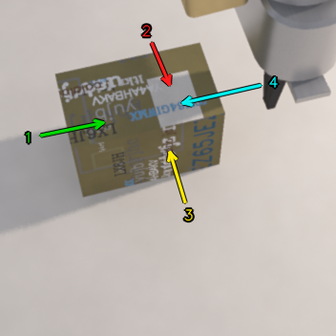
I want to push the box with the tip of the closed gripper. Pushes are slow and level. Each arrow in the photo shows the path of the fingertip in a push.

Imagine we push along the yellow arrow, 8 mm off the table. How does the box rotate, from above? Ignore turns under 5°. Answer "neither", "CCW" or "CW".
CCW
